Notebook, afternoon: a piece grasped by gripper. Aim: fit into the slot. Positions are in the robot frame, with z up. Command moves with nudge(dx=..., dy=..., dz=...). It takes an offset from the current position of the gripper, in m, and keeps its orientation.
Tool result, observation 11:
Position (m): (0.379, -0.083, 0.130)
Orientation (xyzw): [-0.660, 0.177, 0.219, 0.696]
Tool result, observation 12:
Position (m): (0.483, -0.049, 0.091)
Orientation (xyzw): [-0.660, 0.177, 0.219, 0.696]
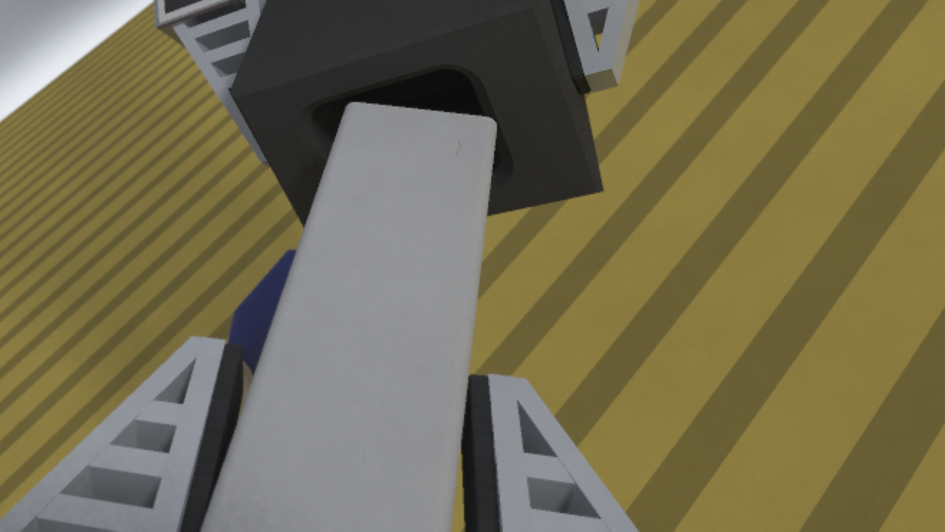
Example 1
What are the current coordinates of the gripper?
(0.483, -0.049, 0.091)
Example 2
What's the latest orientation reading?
[-0.660, 0.177, 0.219, 0.696]
